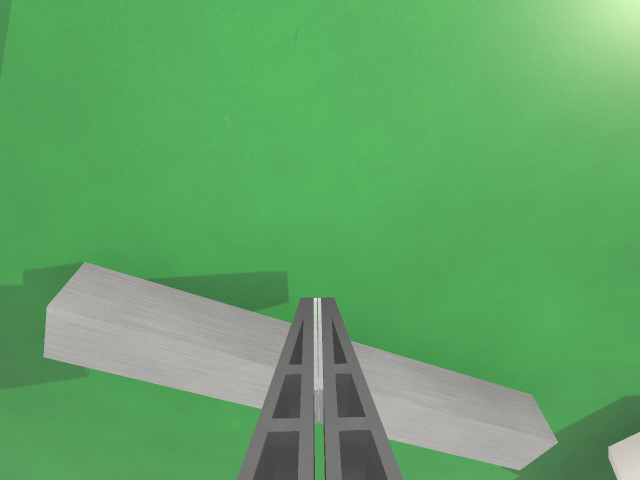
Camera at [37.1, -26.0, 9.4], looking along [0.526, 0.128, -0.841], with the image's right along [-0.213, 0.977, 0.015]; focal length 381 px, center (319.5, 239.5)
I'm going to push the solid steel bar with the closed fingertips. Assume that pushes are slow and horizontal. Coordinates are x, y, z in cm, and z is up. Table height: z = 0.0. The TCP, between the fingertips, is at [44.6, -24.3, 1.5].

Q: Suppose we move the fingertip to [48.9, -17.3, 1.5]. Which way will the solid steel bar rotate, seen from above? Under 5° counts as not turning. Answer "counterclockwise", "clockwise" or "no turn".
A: clockwise

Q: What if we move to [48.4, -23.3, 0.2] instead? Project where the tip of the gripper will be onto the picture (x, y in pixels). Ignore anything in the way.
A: [323, 370]

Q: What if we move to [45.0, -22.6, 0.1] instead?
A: [366, 302]

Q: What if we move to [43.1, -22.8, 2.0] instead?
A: [388, 296]

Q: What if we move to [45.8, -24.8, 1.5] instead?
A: [292, 341]

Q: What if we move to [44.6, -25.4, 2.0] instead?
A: [278, 322]
